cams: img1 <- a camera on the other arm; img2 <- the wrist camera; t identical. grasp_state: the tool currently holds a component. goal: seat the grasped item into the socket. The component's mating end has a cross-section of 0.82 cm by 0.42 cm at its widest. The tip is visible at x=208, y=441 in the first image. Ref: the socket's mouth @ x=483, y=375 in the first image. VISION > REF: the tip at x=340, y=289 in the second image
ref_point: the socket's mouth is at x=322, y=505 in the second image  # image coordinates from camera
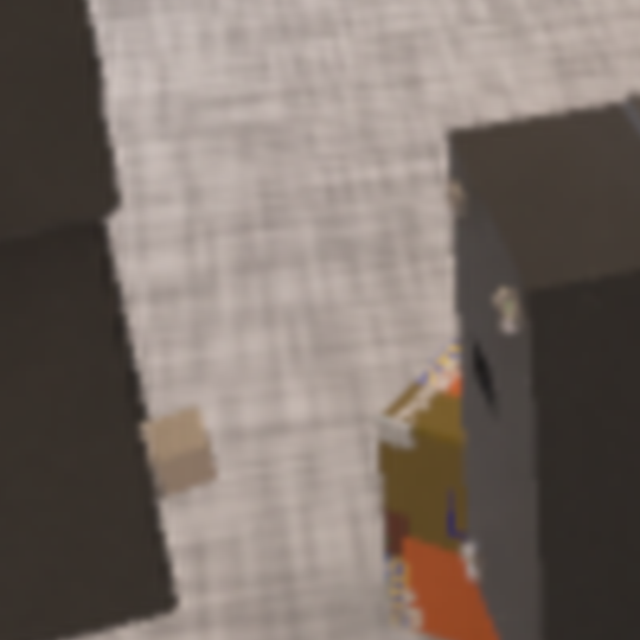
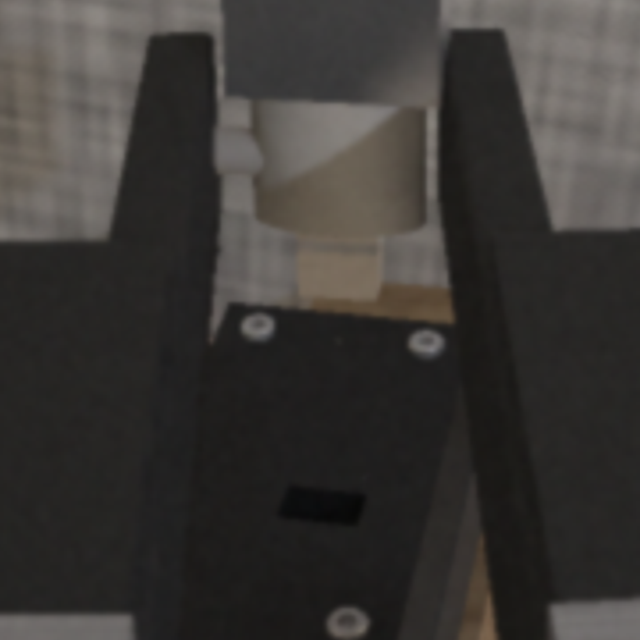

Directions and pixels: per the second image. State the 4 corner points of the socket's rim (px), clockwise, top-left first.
x=287, y=484, x=367, y=494, x=357, y=527, x=276, y=517
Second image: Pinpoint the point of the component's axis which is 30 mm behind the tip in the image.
x=337, y=16
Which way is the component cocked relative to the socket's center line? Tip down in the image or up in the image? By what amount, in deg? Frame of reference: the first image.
Up, 8 degrees
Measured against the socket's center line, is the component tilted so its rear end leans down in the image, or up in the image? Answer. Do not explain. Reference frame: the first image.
Down
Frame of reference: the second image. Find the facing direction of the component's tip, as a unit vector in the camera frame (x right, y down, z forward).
[-0.02, 0.92, 0.40]
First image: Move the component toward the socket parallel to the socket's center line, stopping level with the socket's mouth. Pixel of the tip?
x=477, y=387
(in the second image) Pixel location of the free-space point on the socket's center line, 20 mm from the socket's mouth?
x=310, y=373
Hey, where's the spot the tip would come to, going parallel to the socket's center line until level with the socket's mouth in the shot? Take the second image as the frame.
x=354, y=487
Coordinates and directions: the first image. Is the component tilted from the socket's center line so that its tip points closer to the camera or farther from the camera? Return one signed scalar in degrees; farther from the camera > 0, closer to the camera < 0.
-6
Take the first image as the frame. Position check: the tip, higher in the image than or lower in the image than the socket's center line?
Lower
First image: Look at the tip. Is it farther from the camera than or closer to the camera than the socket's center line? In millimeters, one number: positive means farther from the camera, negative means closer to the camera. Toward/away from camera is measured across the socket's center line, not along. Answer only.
5
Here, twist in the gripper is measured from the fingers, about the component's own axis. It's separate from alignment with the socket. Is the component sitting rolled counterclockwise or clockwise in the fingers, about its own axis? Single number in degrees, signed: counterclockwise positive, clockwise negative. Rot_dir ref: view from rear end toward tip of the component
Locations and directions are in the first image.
-10
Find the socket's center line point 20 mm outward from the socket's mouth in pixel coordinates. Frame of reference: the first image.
x=296, y=413
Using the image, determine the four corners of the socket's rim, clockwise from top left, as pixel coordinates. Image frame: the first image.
x=471, y=330, x=493, y=379, x=495, y=422, x=473, y=372
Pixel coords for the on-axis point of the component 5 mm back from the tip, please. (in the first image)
x=161, y=457
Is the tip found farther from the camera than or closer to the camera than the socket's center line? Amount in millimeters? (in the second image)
Farther, 3 mm
